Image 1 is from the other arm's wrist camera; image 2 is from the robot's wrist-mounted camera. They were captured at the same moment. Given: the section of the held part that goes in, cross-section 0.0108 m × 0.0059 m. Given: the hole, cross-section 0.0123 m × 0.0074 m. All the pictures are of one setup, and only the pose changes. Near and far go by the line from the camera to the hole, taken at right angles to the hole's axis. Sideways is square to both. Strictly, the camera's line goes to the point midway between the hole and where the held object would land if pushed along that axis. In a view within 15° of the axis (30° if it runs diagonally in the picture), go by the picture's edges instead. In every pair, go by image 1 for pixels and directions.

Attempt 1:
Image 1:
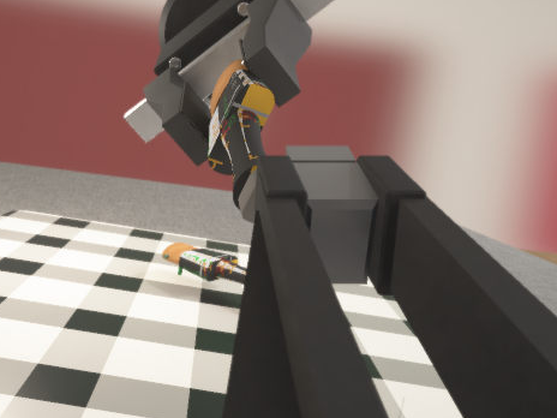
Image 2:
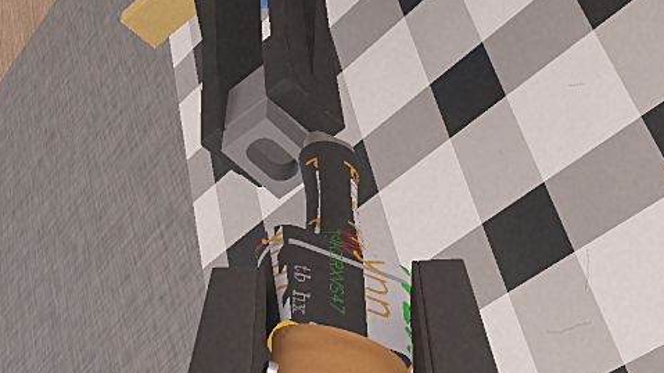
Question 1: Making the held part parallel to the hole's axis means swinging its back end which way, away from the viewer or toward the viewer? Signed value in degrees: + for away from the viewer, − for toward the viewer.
3
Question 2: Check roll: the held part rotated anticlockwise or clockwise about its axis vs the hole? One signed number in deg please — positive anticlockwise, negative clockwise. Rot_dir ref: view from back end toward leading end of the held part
22

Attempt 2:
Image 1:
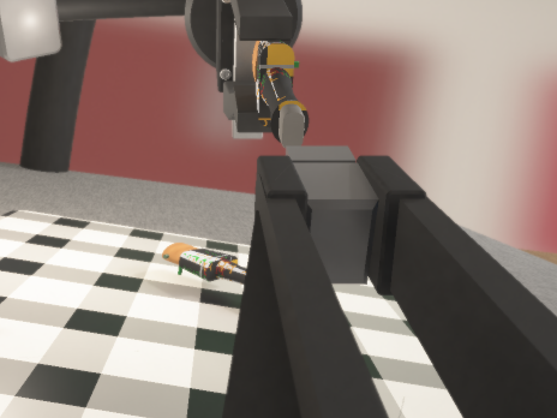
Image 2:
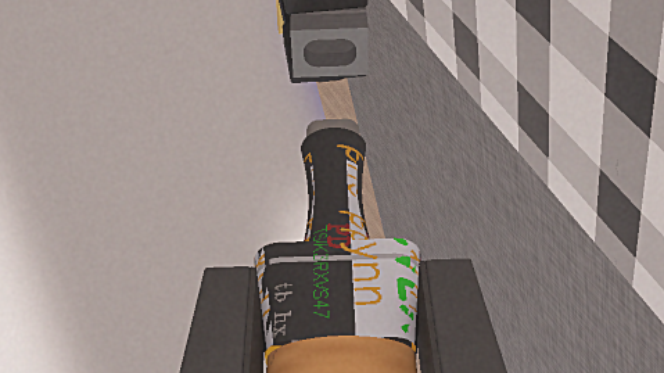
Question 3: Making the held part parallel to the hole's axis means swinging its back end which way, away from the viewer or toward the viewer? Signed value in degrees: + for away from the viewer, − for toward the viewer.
0
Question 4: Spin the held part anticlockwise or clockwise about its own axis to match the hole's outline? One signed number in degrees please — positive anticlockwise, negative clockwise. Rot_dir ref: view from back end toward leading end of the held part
0

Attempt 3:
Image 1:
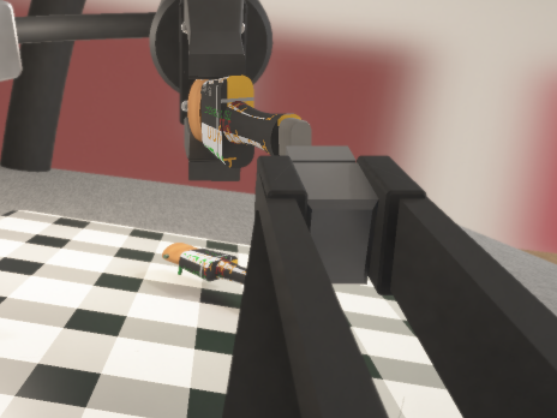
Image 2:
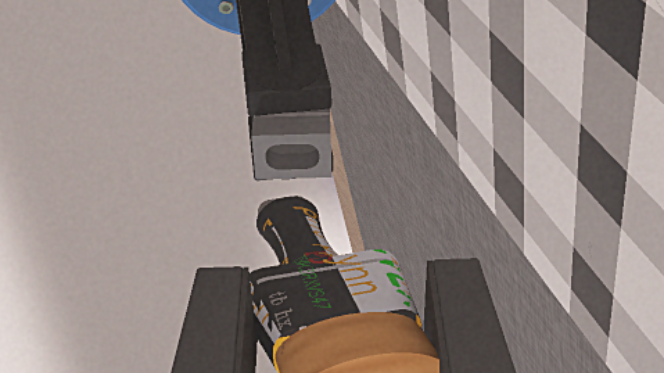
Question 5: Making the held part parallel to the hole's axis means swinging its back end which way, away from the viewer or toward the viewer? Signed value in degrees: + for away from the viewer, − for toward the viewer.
-4
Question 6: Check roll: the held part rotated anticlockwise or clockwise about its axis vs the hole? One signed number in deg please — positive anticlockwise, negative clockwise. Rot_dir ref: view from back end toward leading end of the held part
1
